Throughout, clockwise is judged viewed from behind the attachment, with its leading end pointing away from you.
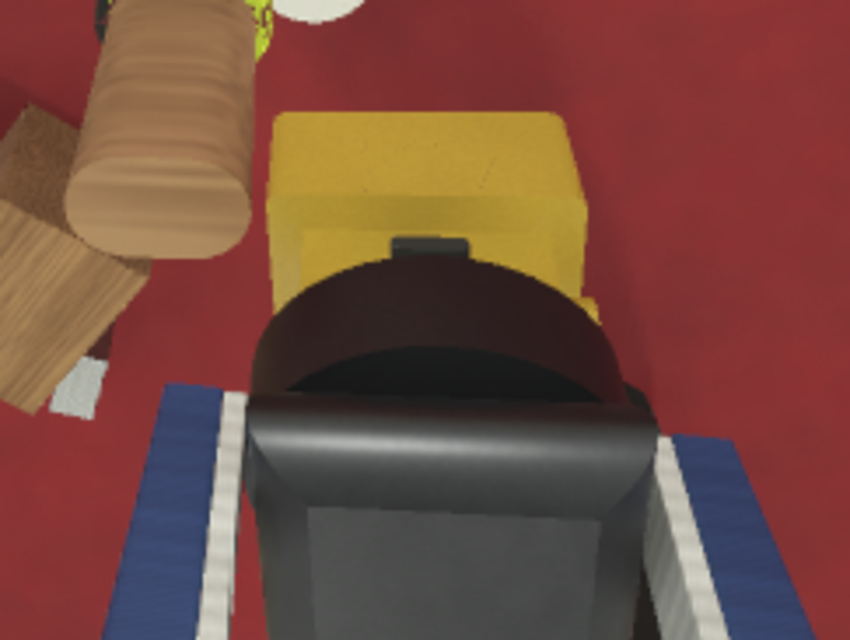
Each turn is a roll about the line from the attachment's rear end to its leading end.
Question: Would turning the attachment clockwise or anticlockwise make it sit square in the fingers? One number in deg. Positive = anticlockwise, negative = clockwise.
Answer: -5
